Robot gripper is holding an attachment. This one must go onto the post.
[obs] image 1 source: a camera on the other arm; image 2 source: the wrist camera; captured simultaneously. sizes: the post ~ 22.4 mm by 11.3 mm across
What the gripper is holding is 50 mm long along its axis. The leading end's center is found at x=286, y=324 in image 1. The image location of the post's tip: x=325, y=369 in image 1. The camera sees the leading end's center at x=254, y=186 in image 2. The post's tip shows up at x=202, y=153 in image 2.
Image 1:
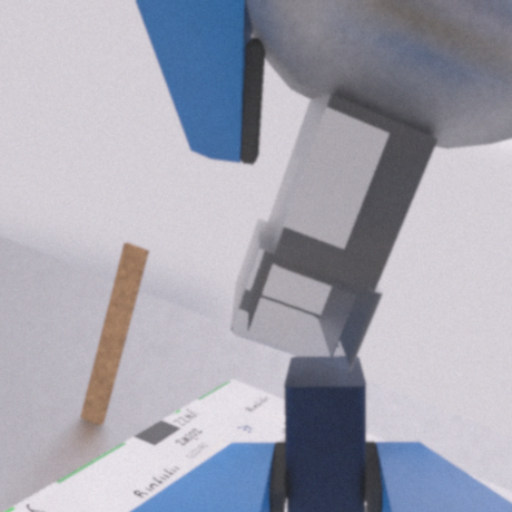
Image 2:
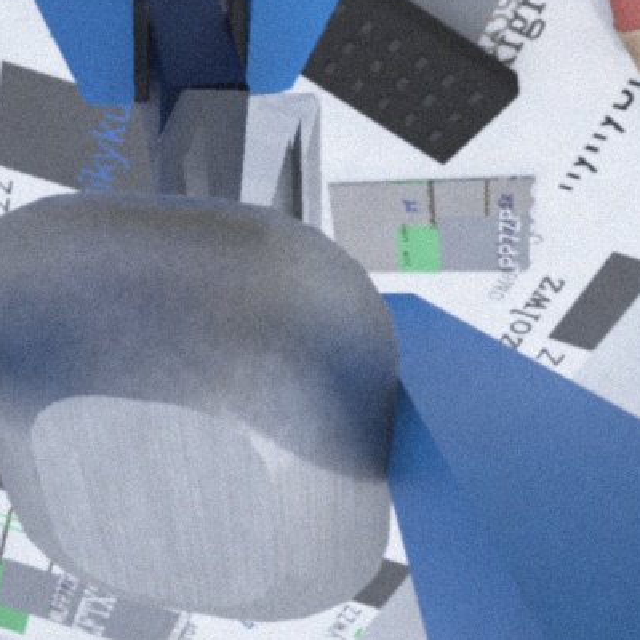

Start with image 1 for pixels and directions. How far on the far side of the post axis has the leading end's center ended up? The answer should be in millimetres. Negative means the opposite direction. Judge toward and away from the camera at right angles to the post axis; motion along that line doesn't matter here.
0.4
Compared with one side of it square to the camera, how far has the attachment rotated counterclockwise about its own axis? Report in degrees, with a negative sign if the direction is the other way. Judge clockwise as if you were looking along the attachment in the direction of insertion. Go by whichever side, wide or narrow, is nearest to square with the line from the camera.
8
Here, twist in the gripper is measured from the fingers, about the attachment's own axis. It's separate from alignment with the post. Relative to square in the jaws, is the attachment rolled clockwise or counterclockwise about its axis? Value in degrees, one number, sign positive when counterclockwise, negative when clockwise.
7
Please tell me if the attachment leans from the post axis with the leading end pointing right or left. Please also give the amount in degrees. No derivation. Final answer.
21° left
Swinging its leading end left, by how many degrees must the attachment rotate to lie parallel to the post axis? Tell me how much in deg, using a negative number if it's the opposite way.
-21
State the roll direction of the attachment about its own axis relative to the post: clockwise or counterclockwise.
counterclockwise
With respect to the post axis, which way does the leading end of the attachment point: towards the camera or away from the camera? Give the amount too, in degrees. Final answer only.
7° away
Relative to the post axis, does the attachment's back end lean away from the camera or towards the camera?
towards
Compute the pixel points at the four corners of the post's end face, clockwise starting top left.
x=291, y=356, x=358, y=355, x=367, y=386, x=283, y=386
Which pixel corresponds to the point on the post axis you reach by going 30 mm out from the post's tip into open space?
x=324, y=161
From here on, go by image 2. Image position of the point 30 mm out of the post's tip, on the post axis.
x=244, y=329
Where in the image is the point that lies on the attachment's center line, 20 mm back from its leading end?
x=223, y=289
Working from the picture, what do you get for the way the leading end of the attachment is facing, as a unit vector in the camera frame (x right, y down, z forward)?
[0.24, -0.59, 0.77]
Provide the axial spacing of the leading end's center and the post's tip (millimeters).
6.8
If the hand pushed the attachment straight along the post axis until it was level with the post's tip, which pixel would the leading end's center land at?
x=244, y=151
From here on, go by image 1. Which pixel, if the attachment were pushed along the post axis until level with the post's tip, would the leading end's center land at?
x=287, y=369
